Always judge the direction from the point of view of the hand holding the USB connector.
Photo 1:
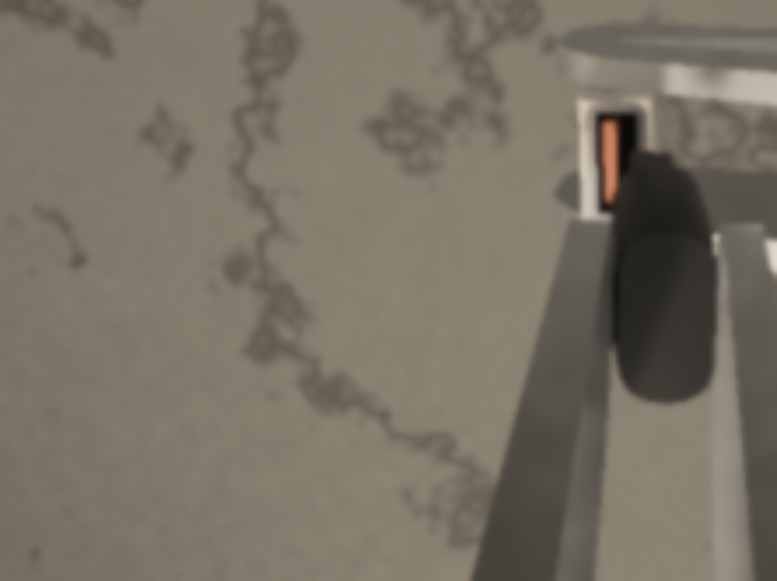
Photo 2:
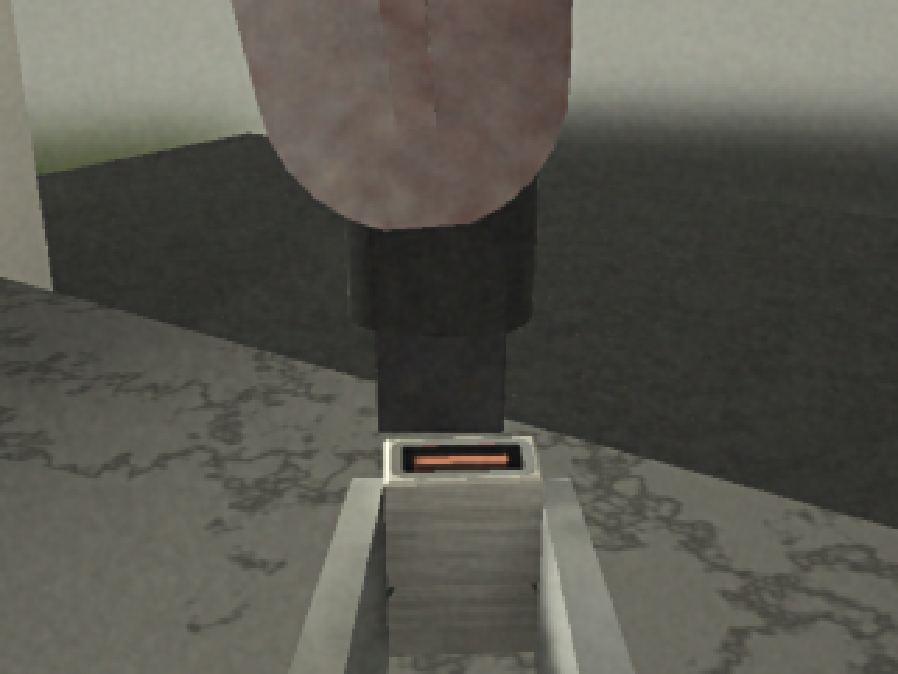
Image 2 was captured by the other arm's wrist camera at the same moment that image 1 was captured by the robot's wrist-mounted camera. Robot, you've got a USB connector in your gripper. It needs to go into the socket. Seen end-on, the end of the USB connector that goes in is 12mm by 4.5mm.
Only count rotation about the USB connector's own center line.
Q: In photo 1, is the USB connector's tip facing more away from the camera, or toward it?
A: away
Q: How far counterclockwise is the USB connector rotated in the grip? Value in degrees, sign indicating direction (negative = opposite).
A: 0
